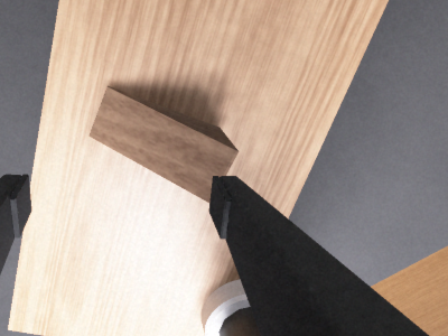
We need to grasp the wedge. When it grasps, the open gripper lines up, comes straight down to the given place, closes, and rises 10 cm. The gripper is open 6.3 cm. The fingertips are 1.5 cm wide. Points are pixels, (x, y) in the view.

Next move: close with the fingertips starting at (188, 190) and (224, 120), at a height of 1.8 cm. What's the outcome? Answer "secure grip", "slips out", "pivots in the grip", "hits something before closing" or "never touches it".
secure grip
